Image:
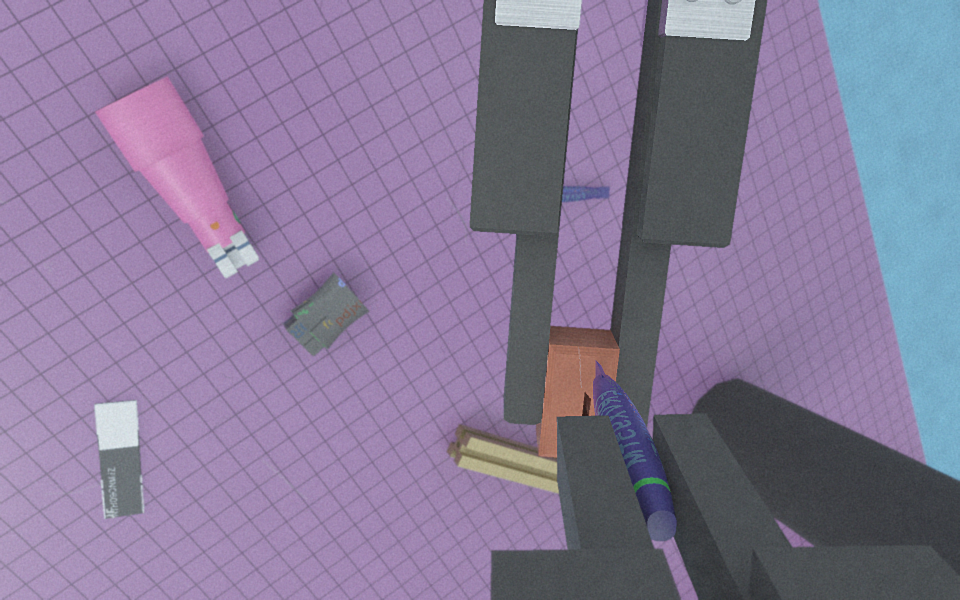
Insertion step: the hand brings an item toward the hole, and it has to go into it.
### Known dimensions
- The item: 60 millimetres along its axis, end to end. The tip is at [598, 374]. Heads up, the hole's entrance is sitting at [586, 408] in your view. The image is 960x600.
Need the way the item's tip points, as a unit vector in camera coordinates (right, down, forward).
[0.02, -0.27, 0.96]
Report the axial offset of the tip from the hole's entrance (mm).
2.5
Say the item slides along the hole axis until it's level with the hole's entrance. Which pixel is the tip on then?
[596, 370]
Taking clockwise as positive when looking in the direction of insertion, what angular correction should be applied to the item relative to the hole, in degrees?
5.7°
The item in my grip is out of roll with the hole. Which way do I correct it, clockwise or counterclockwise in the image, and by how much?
Clockwise, by 5.7°.
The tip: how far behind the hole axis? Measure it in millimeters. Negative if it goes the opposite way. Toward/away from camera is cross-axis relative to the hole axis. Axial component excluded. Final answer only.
-8.3
